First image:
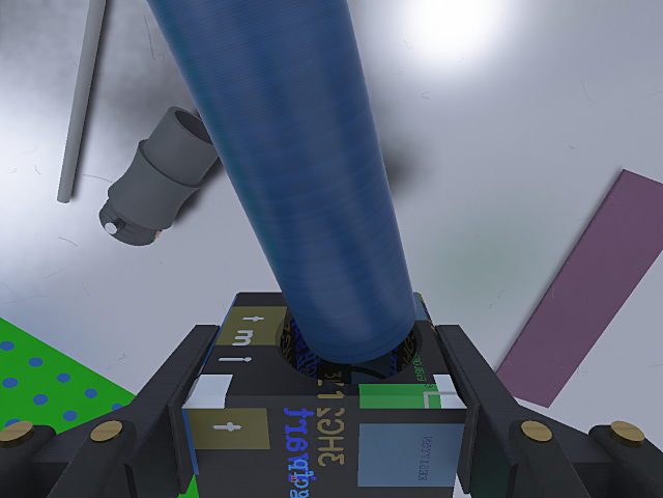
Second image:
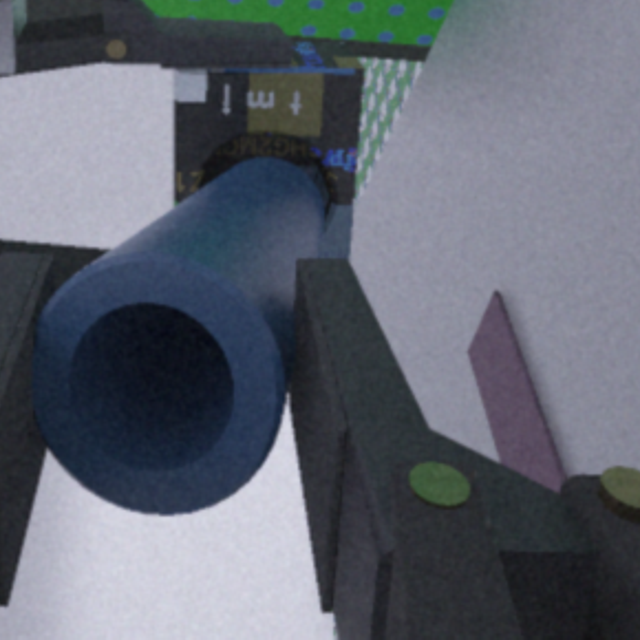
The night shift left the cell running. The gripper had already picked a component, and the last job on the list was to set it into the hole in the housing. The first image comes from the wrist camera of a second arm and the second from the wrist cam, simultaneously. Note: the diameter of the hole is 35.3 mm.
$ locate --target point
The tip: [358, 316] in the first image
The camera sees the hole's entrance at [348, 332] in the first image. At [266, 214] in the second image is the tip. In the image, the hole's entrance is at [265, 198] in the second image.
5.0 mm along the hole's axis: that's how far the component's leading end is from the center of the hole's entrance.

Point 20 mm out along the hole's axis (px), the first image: [349, 262]
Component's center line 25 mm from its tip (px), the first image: [330, 235]
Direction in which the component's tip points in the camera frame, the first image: [0.27, 0.80, 0.53]
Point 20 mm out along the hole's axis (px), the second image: [271, 232]
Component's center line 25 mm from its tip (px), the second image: [254, 231]
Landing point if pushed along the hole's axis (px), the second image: [264, 206]
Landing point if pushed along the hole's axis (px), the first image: [357, 332]
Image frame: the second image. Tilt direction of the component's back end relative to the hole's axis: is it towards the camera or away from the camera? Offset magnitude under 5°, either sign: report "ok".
Towards
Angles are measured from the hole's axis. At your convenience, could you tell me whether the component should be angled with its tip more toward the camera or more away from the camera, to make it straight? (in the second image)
Toward
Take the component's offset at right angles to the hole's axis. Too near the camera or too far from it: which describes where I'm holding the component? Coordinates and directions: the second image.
Too far from it.
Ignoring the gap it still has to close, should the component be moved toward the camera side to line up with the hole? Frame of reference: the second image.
Yes
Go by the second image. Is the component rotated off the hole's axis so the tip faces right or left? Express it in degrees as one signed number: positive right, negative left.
7
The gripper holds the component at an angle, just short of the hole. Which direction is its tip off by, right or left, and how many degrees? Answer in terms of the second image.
Right, 7 degrees
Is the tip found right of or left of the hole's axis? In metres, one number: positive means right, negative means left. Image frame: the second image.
-0.0005
